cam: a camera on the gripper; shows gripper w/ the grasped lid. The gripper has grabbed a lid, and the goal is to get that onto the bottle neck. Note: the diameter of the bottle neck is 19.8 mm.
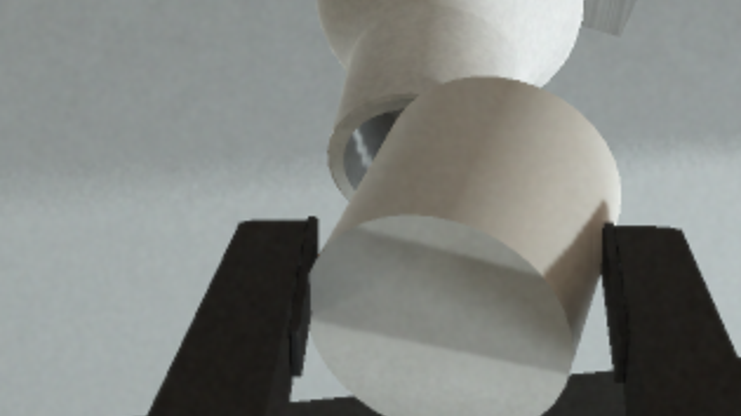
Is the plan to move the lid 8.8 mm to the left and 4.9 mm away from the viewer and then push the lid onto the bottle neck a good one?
No. Swing the lid's tail end 10° to the right and 7° away from the viewer, pivoting on its leading end. Then make that move, and slide it straight on.
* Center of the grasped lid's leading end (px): (501, 180)
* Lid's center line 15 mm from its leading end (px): (463, 266)
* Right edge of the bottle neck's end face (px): (510, 181)
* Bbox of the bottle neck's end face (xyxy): [327, 95, 510, 234]
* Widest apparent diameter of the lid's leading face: 242 px
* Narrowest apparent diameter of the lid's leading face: 194 px
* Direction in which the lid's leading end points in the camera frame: [0.27, -0.48, 0.84]
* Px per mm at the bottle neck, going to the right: 9.4
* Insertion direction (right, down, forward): [0.11, -0.61, 0.79]
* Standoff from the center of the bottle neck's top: 5.4 mm
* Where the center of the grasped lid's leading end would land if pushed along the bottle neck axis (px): (505, 145)
